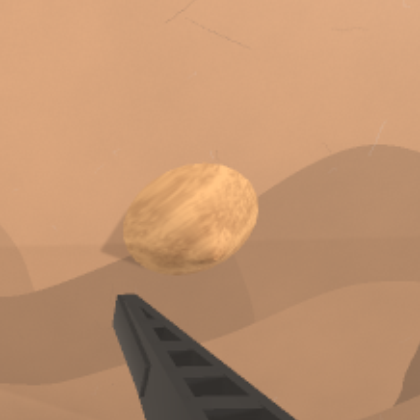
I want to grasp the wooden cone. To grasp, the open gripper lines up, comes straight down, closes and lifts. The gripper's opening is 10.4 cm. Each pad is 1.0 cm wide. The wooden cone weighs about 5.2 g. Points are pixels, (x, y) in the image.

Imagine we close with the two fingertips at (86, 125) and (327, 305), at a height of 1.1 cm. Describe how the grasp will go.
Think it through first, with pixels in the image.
Way in: clear.
The fingers overlap it by 0.7 cm from their tips.
They meet a corner or a slope.
That's too steep for friction to hold.
Answer: It slips out of the fingers as they lift.
